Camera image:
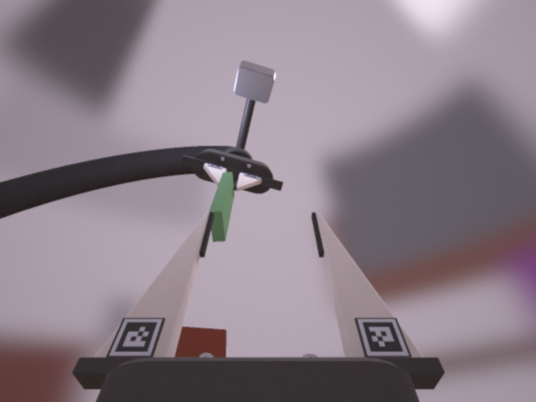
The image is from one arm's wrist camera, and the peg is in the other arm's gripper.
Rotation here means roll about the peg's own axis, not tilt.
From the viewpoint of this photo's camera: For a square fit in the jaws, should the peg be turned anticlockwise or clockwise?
clockwise
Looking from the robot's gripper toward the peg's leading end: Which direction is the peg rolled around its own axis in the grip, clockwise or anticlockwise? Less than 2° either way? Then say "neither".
clockwise
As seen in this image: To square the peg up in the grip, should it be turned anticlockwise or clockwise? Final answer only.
clockwise
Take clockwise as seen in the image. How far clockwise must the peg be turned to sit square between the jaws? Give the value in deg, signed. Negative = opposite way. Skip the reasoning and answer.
18
